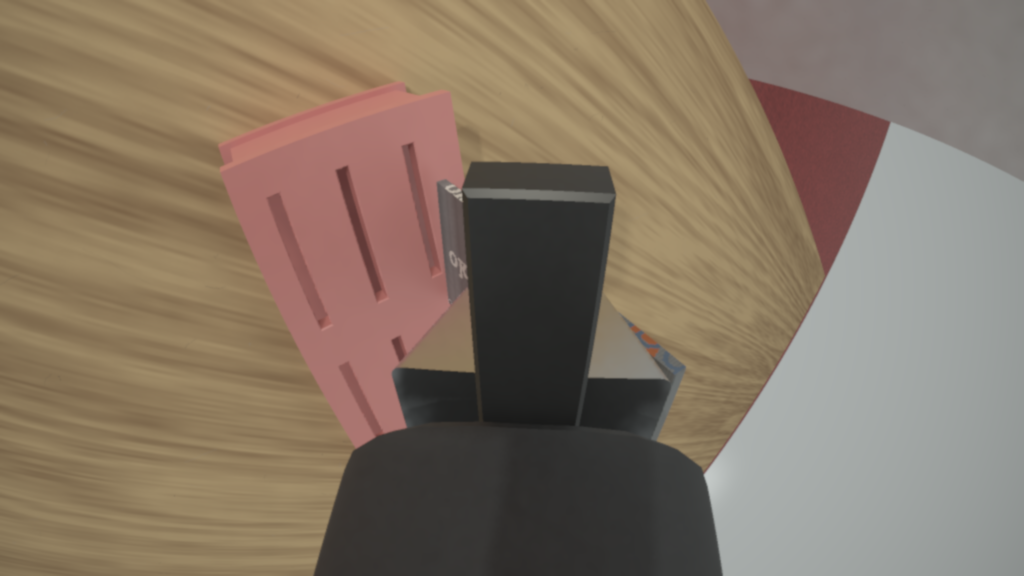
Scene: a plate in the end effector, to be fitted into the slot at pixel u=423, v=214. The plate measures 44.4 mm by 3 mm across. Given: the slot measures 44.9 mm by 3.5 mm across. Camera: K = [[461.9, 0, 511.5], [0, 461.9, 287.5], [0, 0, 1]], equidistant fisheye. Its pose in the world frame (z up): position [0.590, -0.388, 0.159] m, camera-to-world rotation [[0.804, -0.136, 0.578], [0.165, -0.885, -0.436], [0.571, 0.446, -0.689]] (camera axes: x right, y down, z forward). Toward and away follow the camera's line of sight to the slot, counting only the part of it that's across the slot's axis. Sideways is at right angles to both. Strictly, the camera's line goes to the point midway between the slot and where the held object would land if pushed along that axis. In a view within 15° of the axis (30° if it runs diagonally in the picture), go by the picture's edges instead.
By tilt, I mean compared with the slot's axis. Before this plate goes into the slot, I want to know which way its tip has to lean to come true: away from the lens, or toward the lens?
Away from the lens
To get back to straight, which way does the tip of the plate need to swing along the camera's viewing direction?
Away from the camera
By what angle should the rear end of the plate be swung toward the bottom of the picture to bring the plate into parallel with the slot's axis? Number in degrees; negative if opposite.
-4
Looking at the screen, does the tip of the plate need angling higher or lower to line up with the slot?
Lower
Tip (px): (446, 245)
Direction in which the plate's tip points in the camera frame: [-0.56, -0.52, 0.65]
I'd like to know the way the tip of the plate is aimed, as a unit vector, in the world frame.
[0.00, 0.08, -1.00]
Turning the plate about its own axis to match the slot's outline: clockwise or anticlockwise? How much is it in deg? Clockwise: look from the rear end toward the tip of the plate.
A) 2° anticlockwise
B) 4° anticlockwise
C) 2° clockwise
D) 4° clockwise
B
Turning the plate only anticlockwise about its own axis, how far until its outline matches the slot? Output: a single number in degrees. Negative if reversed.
+4
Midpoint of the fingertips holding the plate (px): (533, 319)
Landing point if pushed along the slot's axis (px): (440, 240)
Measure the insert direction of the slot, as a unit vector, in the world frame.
[0.00, 0.00, -1.00]
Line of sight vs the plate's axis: 40°
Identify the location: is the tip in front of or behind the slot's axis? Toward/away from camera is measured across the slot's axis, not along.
Behind
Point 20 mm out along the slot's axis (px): (454, 238)
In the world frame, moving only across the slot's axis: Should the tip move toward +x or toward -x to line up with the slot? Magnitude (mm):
6.9 mm -x
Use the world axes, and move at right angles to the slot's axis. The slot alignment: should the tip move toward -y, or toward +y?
+y
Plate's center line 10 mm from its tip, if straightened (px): (462, 258)
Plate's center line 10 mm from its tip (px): (462, 260)
